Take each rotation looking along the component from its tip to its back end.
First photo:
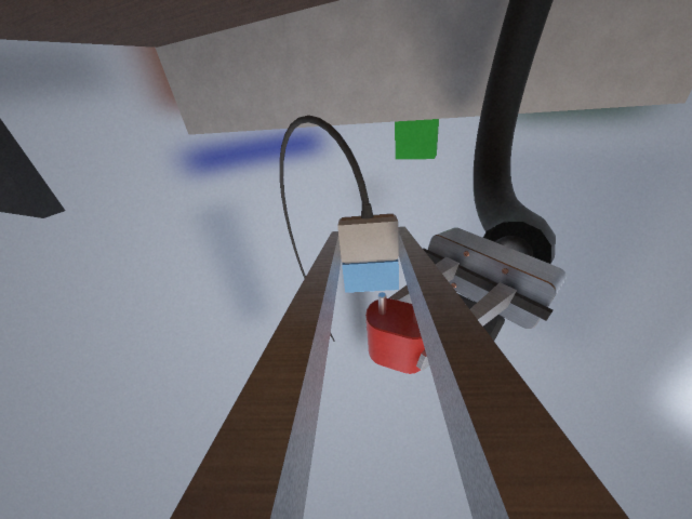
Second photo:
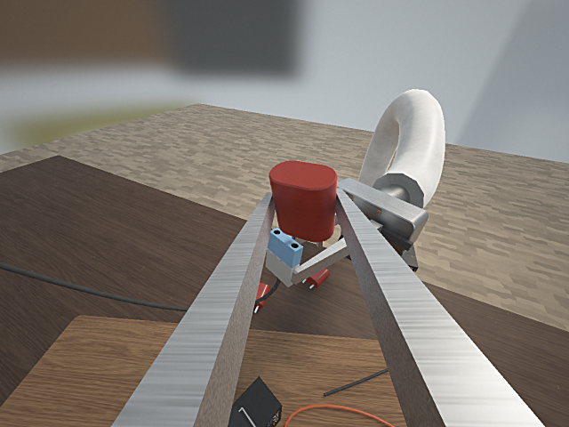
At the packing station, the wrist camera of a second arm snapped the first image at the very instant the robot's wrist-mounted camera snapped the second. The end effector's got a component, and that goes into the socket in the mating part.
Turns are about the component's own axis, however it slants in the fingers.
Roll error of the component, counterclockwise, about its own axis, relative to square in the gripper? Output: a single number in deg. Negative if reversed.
25
